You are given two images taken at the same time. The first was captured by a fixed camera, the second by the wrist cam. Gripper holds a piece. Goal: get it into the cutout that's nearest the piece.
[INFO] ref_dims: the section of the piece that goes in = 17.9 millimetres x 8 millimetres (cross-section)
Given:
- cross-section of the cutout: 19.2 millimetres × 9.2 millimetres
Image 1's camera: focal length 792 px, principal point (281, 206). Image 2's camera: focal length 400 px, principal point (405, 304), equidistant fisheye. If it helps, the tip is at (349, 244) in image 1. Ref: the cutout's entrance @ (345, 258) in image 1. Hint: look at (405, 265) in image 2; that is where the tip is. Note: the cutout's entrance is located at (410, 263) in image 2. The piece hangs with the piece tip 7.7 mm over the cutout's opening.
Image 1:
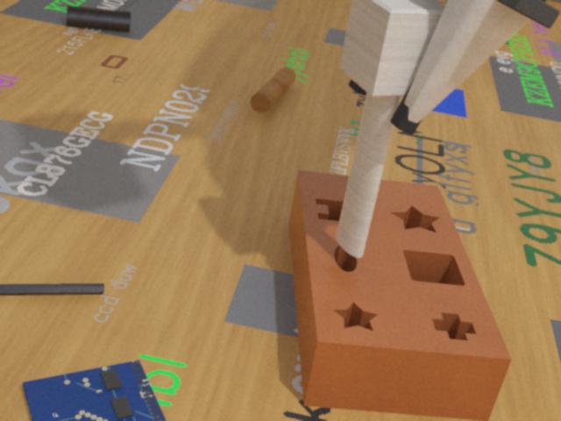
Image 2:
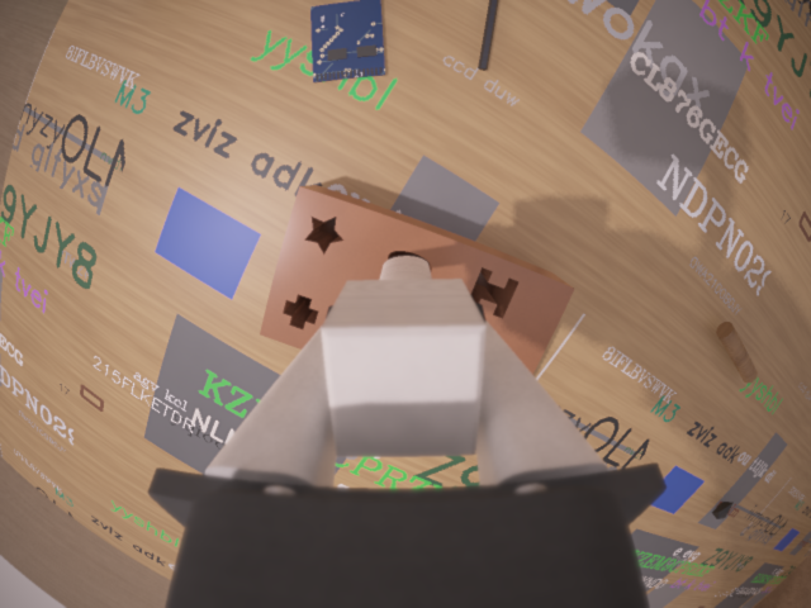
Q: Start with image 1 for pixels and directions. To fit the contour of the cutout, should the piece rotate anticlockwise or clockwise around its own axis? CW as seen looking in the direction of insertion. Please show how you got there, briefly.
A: Across its tip, its midline runs from (340, 245) to (358, 244)
Matched to the cutout, that would run from (339, 243) to (359, 246)
So it's rolled about 21° anticlockwise
Answer: clockwise
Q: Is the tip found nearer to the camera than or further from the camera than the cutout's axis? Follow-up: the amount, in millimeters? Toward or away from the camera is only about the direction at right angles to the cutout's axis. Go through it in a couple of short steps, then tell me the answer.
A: Image 1: tip at (349, 244), cutout at (345, 258)
Image 2: tip at (405, 265), cutout at (410, 263)
Let g be the gap along the axis, d the offset away from image 1's camera, and s the offset to the right in image 1
s ≈ 0.3 mm
In image 1 it looks 5.5 mm out along the axis: 0.84 g + 0.54 d = 5.5
In image 2 it looks -1.6 mm across the axis (right is positive): 0.82 d - 0.58 s = -1.6
Solving: g = 7.7 mm, d = -1.7 mm
Answer: 1.7 mm nearer
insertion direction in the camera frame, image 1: [-0.14, 0.86, 0.50]
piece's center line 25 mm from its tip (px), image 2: (405, 282)
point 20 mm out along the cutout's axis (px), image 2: (410, 275)
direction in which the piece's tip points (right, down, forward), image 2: [0.00, -0.31, 0.95]
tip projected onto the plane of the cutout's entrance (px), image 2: (405, 261)
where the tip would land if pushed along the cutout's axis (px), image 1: (345, 260)
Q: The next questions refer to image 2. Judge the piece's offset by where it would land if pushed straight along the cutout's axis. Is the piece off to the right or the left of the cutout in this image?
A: The left
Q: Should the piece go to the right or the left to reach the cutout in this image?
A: The right
